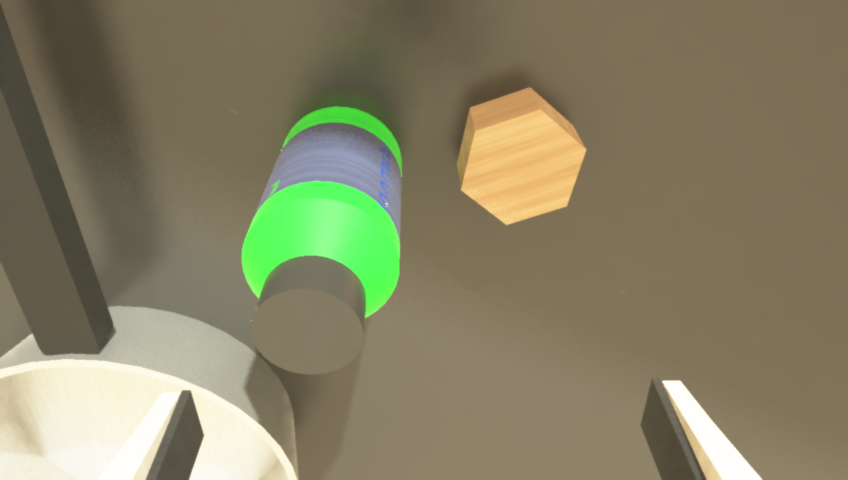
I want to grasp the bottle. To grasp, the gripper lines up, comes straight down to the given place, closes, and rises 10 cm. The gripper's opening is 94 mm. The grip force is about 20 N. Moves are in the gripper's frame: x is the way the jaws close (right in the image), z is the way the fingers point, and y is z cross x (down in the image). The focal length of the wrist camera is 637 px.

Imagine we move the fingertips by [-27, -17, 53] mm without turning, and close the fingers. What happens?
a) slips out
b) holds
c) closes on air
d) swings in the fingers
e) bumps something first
a

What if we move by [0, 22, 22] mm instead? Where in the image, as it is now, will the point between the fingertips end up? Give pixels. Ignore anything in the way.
[422, 400]

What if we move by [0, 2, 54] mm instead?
[419, 268]

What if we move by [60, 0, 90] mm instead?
[599, 195]

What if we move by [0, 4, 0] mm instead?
[422, 420]
